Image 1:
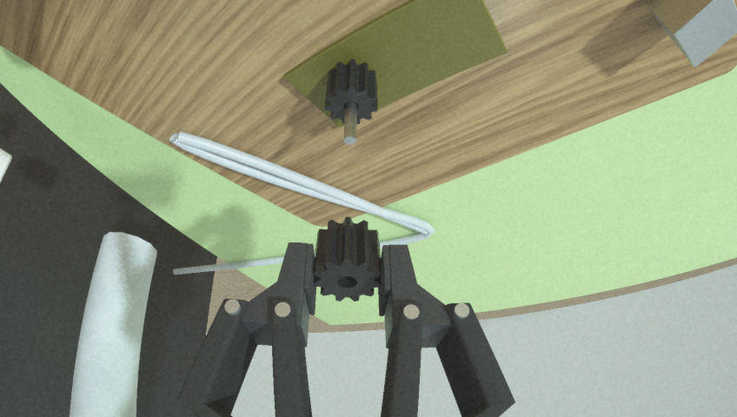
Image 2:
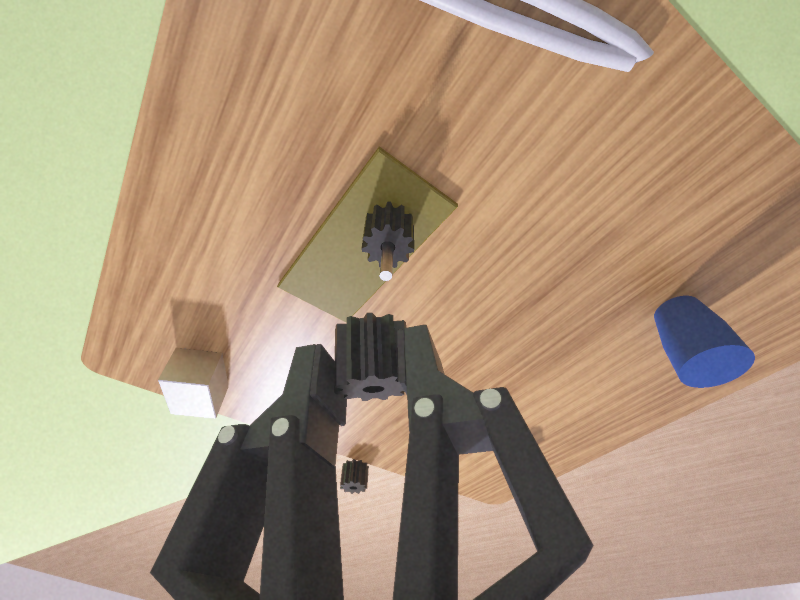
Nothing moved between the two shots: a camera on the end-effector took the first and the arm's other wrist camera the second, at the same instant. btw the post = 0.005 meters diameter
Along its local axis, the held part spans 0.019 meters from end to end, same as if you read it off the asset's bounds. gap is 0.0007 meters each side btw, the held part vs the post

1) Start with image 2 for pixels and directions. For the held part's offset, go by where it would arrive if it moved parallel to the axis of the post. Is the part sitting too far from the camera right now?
No

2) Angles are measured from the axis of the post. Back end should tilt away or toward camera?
toward

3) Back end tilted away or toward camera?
away

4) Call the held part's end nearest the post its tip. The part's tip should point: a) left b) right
b

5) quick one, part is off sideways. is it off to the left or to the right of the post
to the left

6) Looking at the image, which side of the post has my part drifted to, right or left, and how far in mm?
Left, 4 mm
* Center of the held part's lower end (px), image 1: (347, 240)
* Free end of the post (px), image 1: (350, 140)
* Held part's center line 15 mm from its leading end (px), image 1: (347, 272)
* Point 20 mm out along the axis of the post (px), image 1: (348, 182)
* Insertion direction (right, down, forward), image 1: [-0.01, -0.86, 0.50]
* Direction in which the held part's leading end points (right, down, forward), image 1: [-0.03, -0.66, 0.75]
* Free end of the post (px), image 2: (385, 275)
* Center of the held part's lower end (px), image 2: (371, 329)
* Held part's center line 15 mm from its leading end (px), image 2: (373, 375)
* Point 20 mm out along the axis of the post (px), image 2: (383, 310)
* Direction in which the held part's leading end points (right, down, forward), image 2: [-0.06, -0.86, 0.51]
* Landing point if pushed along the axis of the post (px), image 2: (378, 256)
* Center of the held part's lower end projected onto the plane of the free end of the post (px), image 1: (350, 156)
